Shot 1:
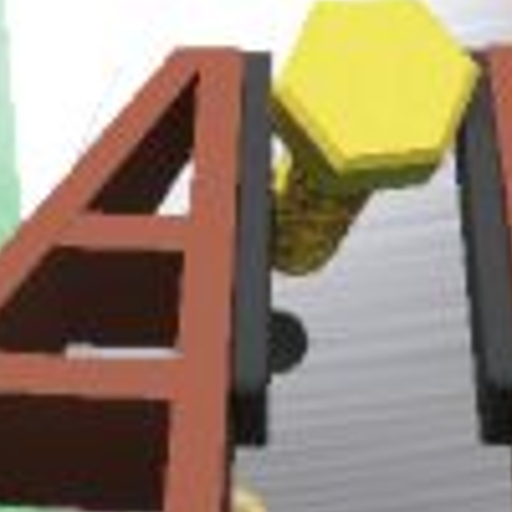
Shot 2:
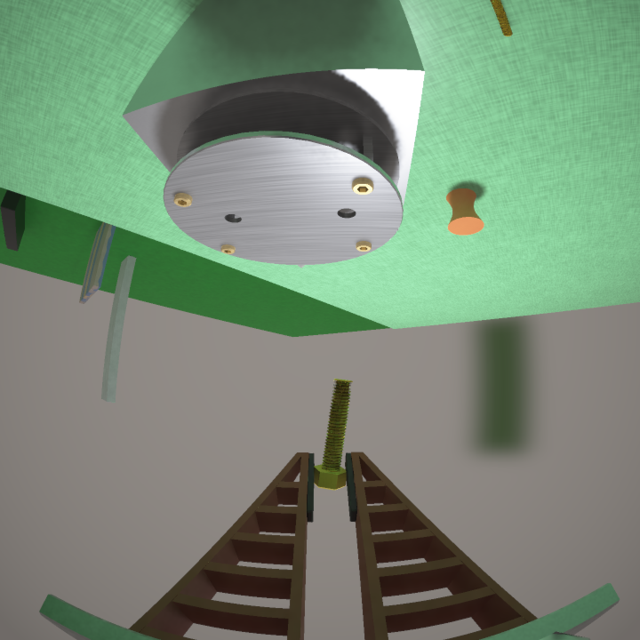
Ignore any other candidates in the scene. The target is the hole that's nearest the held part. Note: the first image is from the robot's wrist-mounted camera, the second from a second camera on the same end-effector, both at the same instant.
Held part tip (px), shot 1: [293, 236]
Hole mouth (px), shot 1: [273, 341]
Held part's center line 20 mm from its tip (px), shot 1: [338, 153]
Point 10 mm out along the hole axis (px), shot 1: [277, 327]
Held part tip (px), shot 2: [343, 379]
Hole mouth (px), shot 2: [346, 213]
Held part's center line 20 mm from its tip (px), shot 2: [334, 443]
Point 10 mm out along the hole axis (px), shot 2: [346, 238]
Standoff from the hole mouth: 56.9 mm
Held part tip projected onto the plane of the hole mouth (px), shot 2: [348, 213]
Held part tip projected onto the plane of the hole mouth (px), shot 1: [267, 342]

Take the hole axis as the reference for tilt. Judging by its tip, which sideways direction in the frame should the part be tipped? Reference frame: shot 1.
Right

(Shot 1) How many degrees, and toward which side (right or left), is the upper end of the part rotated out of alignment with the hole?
5° to the right

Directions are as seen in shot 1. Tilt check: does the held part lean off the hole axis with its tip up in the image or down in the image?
Down

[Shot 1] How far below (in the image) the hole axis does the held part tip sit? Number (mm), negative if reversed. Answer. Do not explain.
0.1
